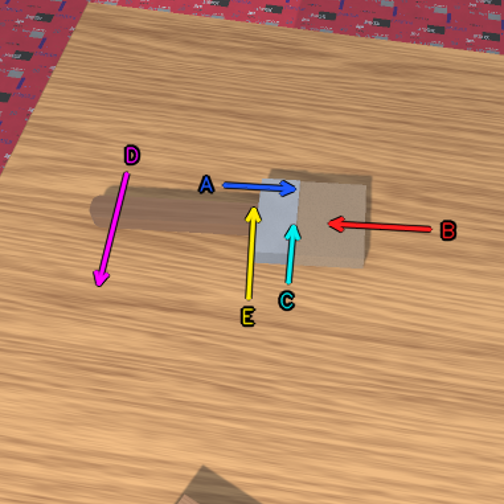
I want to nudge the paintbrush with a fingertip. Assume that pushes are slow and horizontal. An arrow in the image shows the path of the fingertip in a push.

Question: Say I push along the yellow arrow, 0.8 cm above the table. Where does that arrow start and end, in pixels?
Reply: From (248, 298) to (253, 209)

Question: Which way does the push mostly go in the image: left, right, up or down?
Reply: up

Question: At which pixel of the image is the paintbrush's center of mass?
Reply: (263, 220)

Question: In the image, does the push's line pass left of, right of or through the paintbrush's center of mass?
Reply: Left of it

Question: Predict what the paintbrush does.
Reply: It slides, and turns clockwise by about 15° (seen from above).
